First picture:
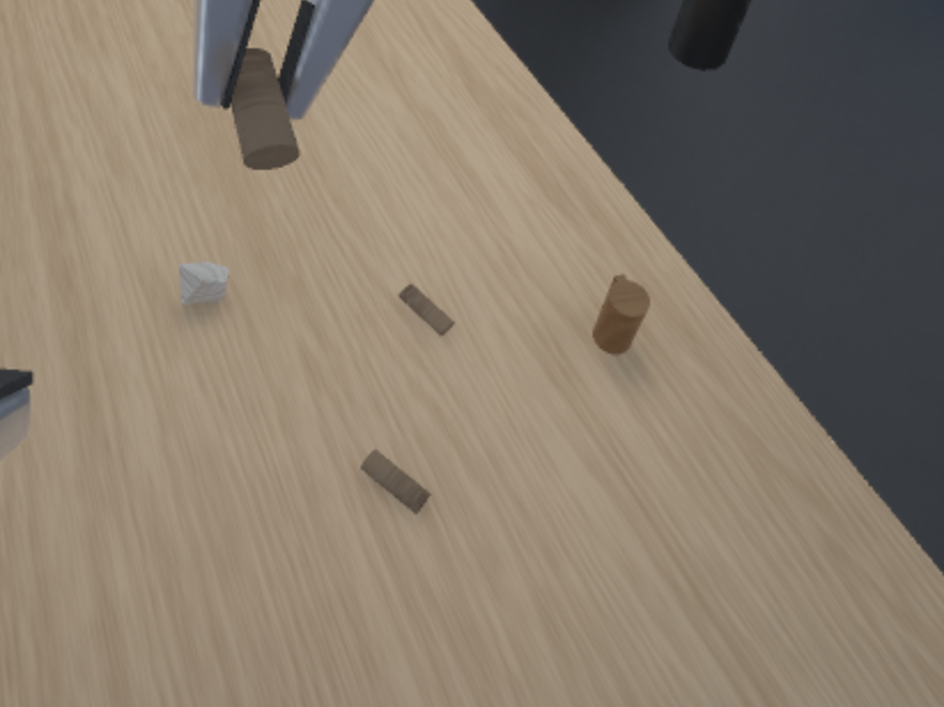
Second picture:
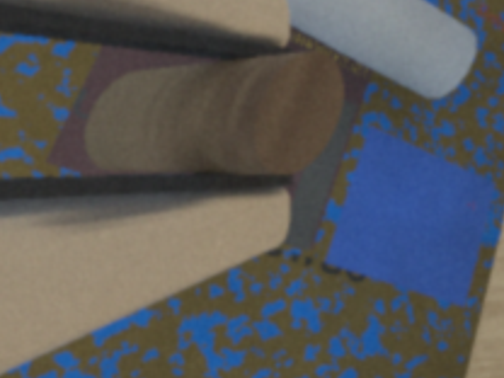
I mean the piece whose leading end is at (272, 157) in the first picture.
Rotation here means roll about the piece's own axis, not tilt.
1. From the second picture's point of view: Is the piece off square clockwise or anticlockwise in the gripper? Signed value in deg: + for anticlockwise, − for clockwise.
-23
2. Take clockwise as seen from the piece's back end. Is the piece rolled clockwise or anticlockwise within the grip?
clockwise
